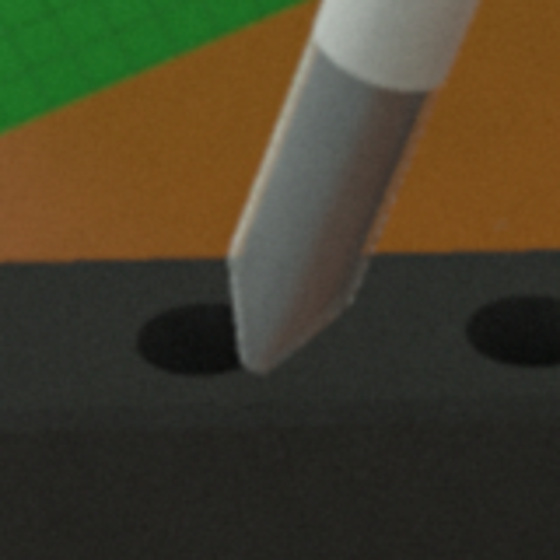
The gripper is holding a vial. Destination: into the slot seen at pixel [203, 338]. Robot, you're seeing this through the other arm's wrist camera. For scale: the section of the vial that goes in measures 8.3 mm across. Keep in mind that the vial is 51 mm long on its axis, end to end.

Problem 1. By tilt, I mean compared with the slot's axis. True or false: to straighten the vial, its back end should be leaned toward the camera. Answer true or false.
false
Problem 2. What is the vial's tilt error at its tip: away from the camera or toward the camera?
The tip is off by 7° away from the camera.
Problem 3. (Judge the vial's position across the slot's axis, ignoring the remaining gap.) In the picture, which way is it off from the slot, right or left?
right
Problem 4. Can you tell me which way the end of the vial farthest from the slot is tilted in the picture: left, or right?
Right
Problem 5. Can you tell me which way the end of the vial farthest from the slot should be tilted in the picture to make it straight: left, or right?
Left
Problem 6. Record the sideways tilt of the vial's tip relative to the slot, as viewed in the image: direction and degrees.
Left, 19°
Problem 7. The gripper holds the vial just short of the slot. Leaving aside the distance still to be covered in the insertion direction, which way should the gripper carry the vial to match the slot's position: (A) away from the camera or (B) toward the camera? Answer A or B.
A
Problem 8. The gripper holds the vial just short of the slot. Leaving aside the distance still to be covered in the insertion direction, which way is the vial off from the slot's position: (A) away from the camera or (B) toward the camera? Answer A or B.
B
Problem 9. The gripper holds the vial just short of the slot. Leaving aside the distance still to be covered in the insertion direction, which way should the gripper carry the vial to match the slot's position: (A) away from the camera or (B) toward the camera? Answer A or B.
A
